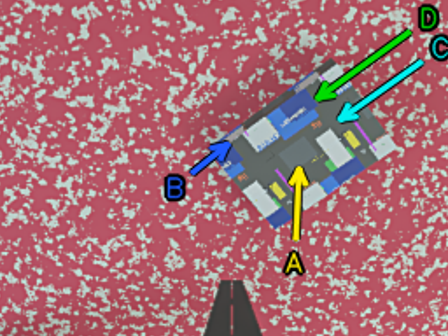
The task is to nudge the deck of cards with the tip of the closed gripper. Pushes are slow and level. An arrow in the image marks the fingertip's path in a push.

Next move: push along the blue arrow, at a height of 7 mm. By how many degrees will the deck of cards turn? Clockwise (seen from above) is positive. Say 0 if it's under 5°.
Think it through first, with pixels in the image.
The push goes from (193, 172) to (227, 144).
In the image, it goes mostly right.
The center of mass is at (302, 146).
The push's line passes above the center of mass.
Pushing right, above the center of mass, turns it clockwise.
Answer: 9
